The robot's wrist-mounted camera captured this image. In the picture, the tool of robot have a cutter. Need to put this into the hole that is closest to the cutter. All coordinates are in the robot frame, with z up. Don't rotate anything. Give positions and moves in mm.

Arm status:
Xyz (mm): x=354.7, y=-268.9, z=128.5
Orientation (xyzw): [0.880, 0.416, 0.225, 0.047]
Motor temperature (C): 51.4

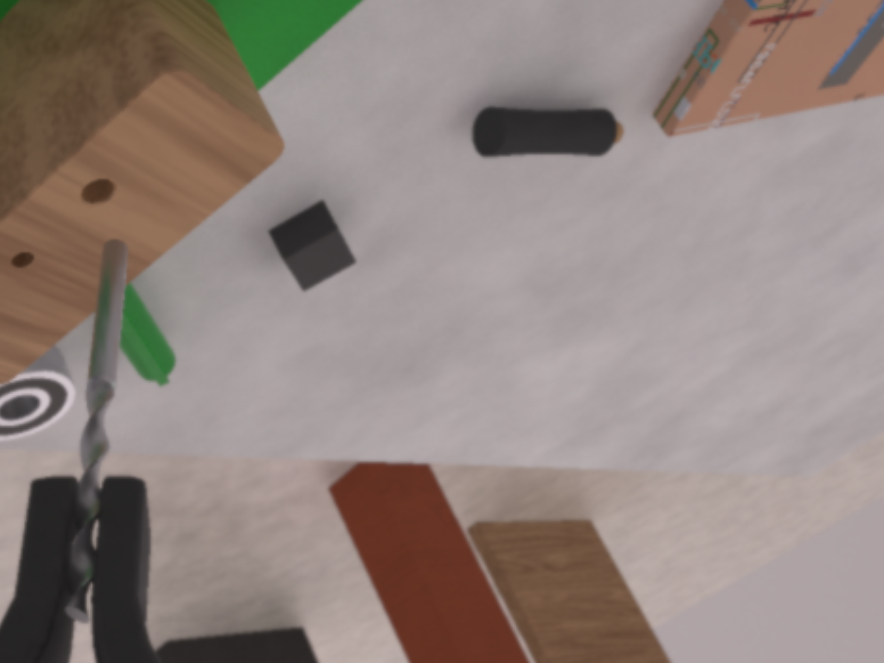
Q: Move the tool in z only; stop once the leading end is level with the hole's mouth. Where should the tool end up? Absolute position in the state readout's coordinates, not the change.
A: x=354.7, y=-268.9, z=117.8
